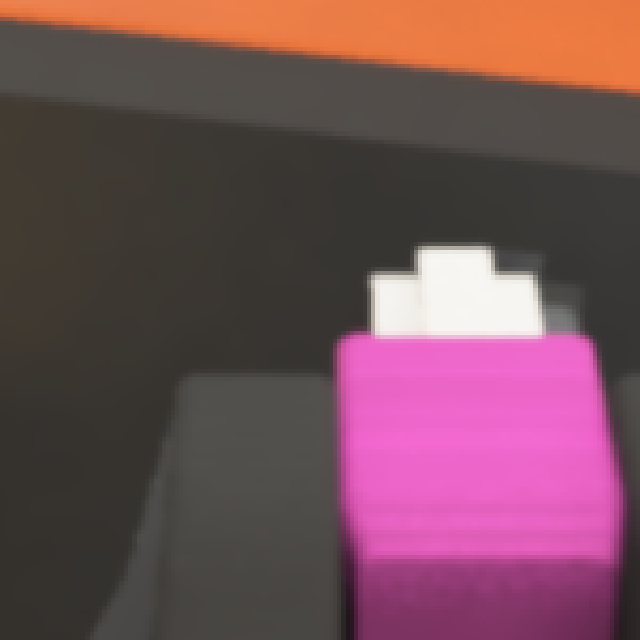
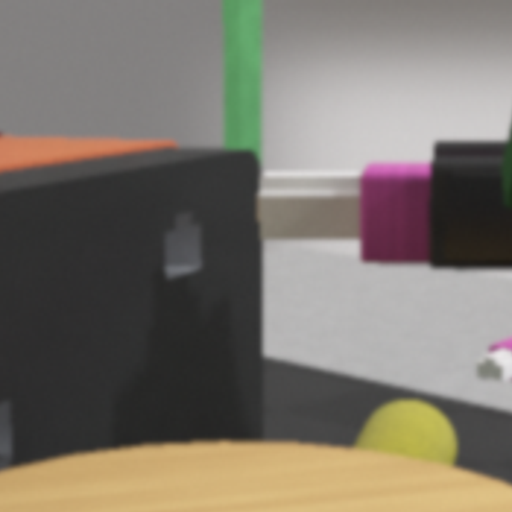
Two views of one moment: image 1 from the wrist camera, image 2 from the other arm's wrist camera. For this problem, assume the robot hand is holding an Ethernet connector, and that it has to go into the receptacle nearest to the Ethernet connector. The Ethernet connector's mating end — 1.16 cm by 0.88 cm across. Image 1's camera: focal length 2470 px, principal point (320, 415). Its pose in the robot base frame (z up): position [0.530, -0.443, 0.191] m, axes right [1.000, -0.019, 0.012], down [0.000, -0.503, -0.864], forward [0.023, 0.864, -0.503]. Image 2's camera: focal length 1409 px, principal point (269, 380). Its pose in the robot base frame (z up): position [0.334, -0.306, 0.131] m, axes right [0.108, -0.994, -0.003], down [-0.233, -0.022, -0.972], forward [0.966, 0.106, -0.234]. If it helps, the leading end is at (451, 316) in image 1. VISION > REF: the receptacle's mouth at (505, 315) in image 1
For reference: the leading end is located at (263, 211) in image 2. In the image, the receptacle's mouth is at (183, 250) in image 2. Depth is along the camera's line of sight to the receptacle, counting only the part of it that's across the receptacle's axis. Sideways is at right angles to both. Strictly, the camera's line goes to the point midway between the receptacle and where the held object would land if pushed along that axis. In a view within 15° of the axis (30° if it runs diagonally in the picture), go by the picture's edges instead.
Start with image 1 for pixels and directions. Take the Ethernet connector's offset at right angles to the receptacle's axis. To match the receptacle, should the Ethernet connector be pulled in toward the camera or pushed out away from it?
Pushed out

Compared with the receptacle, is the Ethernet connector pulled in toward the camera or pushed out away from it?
Pulled in

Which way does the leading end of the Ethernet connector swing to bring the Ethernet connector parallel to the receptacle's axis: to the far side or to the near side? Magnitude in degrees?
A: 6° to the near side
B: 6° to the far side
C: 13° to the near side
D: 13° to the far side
A

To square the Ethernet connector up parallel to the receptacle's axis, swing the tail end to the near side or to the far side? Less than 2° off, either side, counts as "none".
far side

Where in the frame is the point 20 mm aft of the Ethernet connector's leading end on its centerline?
(465, 452)

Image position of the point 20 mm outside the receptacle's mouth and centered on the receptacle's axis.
(446, 437)

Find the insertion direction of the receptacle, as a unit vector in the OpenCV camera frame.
[0.28, -0.48, 0.83]

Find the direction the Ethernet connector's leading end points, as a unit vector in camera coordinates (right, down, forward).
[0.00, -0.49, 0.87]

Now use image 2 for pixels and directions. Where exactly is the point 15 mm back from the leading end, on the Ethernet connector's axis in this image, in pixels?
(363, 211)

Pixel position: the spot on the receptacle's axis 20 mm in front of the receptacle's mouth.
(303, 258)

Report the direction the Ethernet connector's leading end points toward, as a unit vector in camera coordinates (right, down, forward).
[-0.99, -0.02, 0.13]

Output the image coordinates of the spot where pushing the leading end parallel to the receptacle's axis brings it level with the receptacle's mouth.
(179, 207)

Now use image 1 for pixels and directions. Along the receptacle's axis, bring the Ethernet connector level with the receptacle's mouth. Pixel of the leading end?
(493, 236)
